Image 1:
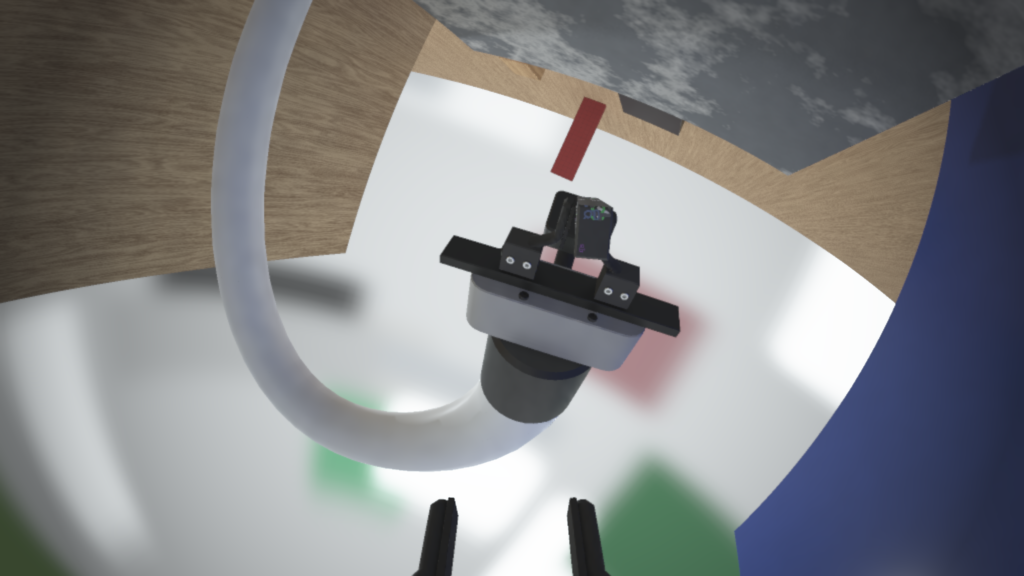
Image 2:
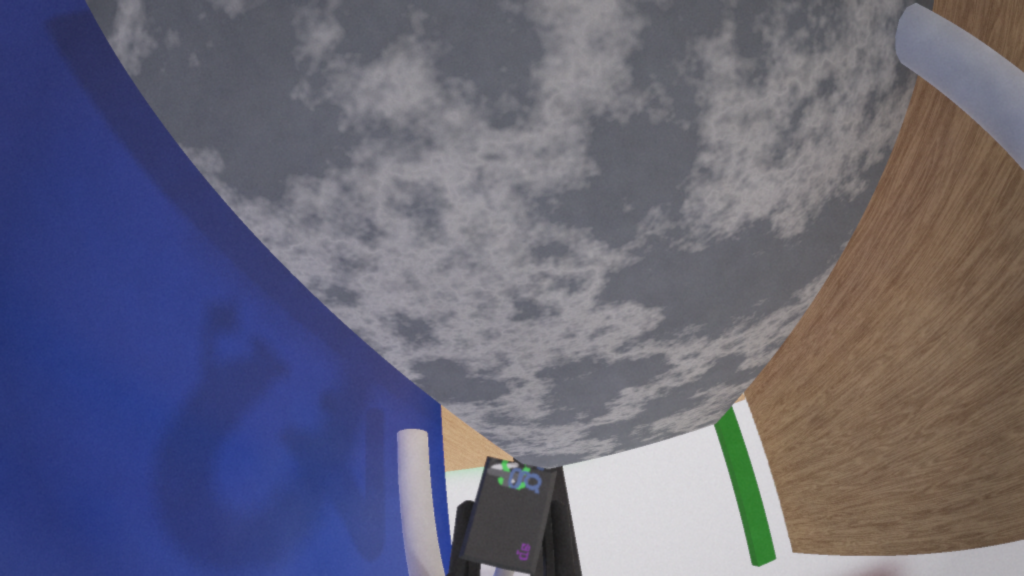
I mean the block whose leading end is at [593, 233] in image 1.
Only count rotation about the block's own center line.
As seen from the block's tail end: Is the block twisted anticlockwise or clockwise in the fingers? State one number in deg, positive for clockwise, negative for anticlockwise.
12.9

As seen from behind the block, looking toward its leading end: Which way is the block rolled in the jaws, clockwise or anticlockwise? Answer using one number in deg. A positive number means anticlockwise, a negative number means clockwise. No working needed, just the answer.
-12.9

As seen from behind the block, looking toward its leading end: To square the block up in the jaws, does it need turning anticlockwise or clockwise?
anticlockwise
